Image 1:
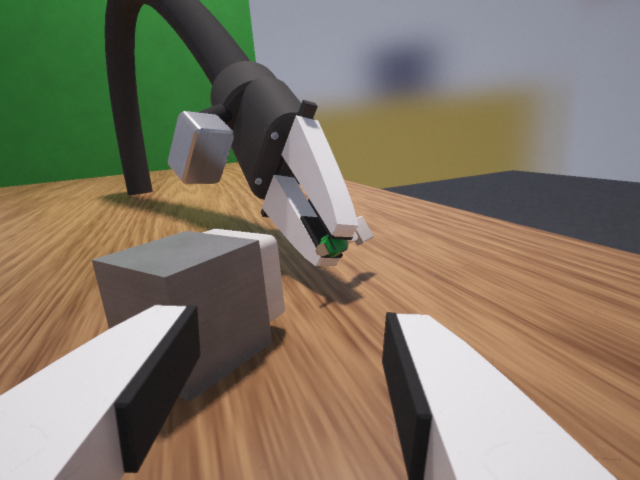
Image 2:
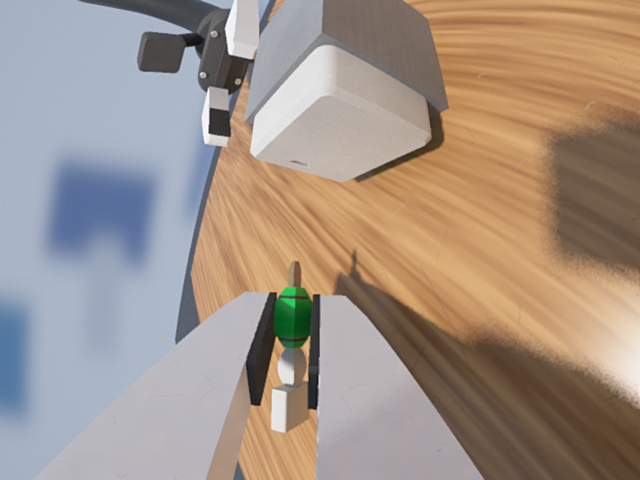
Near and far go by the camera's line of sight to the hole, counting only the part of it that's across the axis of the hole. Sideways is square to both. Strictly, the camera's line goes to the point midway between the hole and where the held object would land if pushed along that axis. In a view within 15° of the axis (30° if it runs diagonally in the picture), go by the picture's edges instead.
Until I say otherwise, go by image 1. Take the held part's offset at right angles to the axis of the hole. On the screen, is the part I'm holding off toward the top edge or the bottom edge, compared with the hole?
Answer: bottom
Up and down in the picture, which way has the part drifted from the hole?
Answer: Down
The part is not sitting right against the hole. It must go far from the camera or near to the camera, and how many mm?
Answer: Far from the camera, by 1.9 mm.
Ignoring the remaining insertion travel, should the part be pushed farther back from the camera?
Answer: Yes.
